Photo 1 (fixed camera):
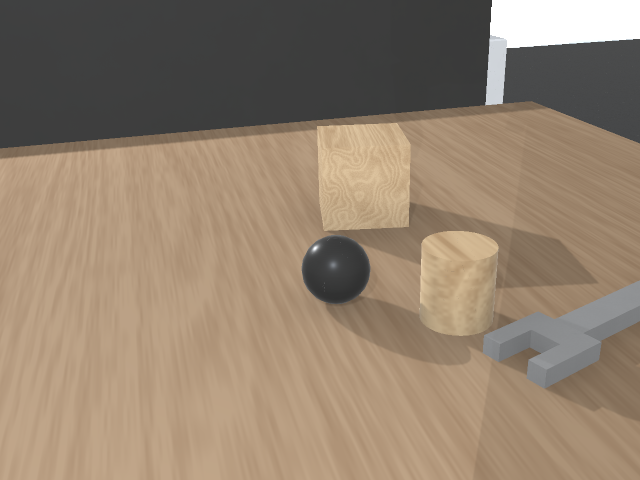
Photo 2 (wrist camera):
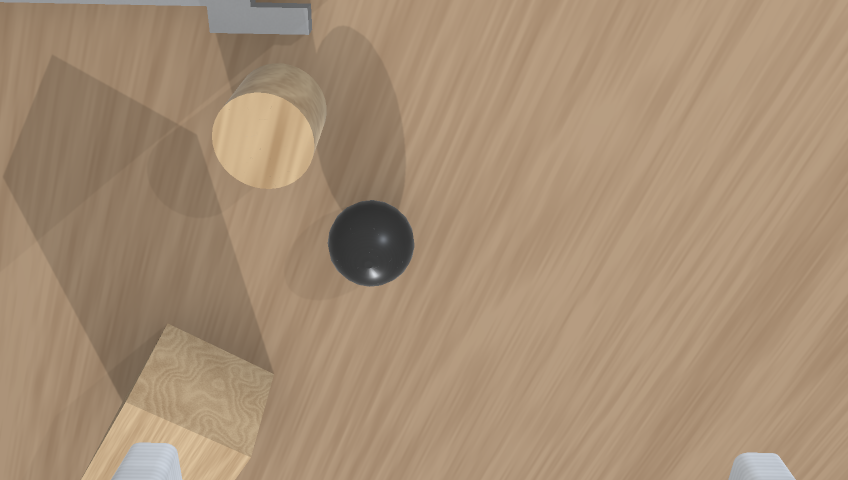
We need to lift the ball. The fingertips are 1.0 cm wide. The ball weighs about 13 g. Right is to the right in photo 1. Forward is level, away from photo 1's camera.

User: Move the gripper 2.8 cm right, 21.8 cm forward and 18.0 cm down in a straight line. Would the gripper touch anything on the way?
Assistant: Yes.
